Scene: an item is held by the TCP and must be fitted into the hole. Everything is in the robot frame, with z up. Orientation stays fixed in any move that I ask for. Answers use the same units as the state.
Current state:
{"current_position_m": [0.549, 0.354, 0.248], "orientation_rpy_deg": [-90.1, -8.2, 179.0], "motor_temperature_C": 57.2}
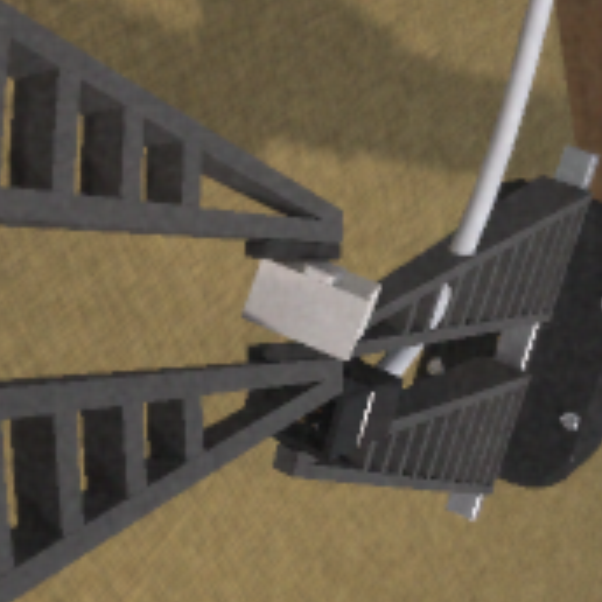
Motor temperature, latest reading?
57.2 C

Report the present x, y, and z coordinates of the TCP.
[0.549, 0.354, 0.248]

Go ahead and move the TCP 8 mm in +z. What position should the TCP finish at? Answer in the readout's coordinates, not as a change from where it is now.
[0.549, 0.354, 0.256]
